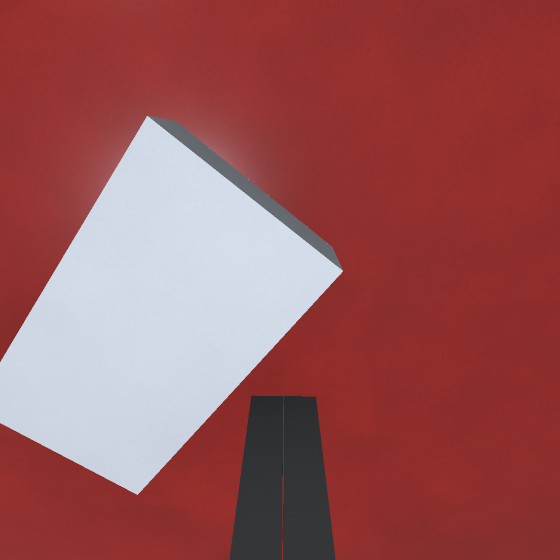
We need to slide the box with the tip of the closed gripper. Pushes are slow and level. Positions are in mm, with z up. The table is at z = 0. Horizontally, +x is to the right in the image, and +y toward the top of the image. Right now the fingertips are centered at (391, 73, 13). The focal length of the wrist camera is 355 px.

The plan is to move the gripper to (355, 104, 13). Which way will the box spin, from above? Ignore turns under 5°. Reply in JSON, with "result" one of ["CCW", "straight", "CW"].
{"result": "straight"}
